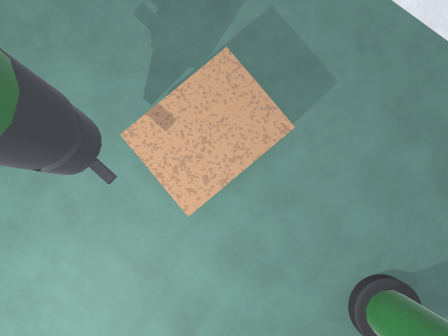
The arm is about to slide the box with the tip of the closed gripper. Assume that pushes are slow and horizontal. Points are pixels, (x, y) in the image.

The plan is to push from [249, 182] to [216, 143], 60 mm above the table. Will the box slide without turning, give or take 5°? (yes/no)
yes
